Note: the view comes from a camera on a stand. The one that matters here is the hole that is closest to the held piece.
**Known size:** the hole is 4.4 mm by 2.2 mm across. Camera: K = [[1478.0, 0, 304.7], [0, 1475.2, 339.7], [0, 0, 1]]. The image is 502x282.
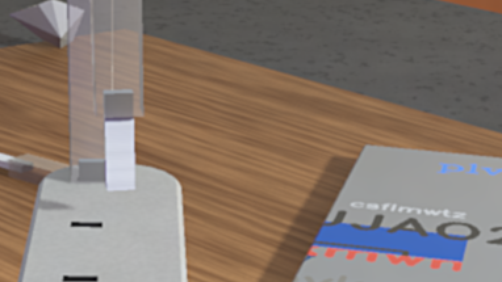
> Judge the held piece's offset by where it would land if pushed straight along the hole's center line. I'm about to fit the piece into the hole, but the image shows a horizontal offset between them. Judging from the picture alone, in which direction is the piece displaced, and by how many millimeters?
Right, 4.7 mm.

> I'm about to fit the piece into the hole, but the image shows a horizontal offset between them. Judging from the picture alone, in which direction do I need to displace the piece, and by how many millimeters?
Left, 4.7 mm.

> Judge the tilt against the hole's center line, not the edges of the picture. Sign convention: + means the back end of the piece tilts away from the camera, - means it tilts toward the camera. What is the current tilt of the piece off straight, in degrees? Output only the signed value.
-3

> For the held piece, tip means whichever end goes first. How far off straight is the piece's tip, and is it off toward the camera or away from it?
3°, away from the camera

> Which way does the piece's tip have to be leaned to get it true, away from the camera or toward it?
Toward

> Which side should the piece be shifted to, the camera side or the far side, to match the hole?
The camera side, 1.7 mm.

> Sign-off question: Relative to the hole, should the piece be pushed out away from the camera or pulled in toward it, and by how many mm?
In toward the camera, 1.7 mm

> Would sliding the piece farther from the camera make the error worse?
Yes
